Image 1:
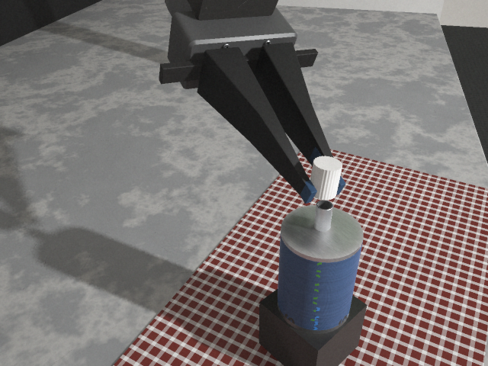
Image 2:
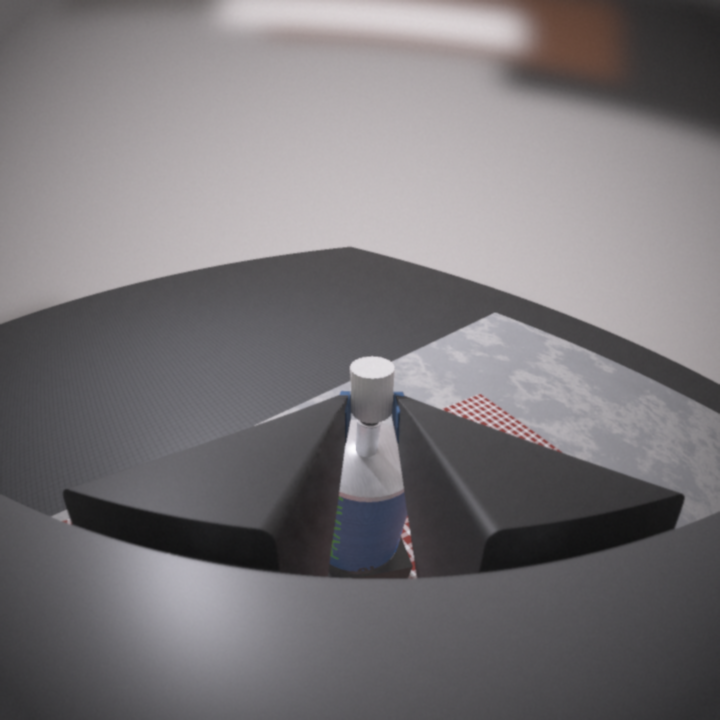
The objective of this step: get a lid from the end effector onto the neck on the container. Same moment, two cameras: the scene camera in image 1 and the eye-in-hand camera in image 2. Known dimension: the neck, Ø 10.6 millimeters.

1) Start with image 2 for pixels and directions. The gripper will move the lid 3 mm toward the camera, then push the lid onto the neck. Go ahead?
Not yet. That move goes the wrong way. Swing the lid's back end 5 degrees right, pivoting on its lower end. Shift the lid 3 mm away from the camera. Then guide it straight on.
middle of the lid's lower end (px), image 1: (322, 192)
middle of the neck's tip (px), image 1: (324, 204)
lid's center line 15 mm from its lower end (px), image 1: (326, 171)
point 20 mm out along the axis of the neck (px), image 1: (327, 178)
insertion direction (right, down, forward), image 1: [0.01, 0.82, 0.57]
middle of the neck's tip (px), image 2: (369, 420)
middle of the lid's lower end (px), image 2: (371, 410)
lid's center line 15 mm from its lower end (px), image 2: (372, 379)
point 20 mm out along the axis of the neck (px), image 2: (374, 381)
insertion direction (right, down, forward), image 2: [-0.08, 0.87, 0.48]
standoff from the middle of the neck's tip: 8 mm
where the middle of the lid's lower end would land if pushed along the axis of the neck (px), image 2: (369, 425)
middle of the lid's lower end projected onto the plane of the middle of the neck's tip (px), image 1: (321, 202)
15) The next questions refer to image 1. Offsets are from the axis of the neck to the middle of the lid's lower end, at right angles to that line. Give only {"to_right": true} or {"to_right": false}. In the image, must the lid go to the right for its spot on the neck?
{"to_right": true}
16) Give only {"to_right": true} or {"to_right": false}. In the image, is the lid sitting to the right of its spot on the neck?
{"to_right": false}
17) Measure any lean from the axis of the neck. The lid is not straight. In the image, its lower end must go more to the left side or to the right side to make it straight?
right
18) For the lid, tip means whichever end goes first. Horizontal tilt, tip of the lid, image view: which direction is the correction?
Right
